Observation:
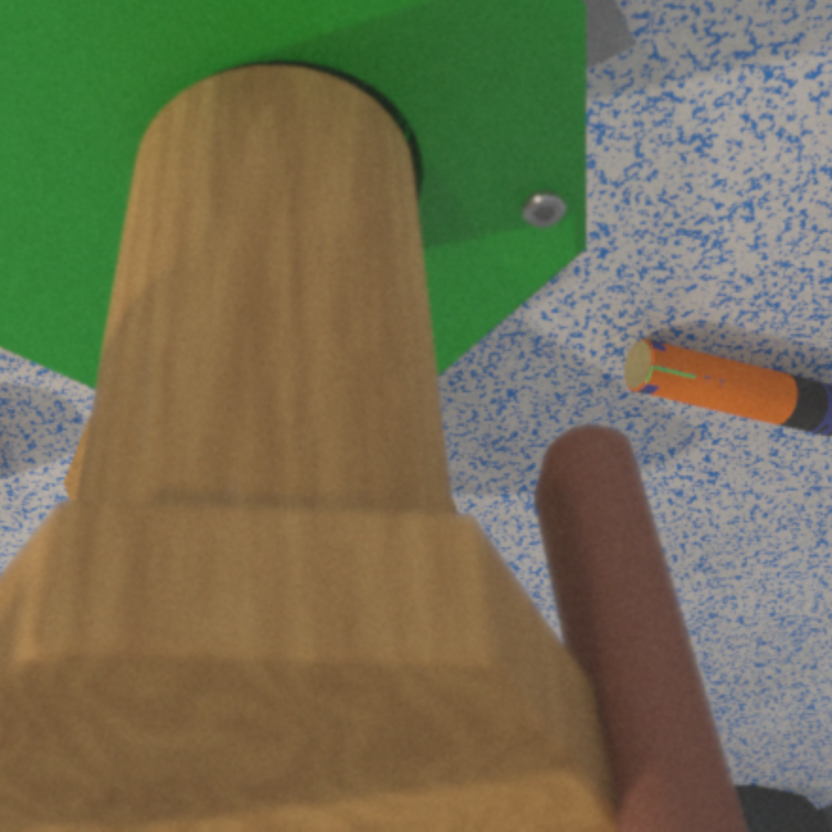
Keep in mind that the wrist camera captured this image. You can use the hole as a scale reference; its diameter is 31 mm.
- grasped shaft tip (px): (273, 184)
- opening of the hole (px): (282, 181)
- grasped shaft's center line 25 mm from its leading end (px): (269, 349)
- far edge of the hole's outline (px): (281, 284)
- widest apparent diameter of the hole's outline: 281 px
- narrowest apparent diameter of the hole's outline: 223 px
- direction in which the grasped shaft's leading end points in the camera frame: [0.02, -0.67, 0.75]
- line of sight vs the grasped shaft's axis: 38°
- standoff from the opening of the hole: 1.2 mm
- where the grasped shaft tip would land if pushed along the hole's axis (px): (273, 178)

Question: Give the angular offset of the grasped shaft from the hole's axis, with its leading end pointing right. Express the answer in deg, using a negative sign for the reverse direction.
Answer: 1

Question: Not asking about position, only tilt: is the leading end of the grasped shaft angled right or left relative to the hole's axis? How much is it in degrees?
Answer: 1° right

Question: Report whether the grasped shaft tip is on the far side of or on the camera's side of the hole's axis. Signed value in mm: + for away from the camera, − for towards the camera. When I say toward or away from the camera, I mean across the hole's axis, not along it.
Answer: -0.4

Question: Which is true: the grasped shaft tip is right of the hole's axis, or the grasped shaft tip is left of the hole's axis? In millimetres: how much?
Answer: 0.9 mm left
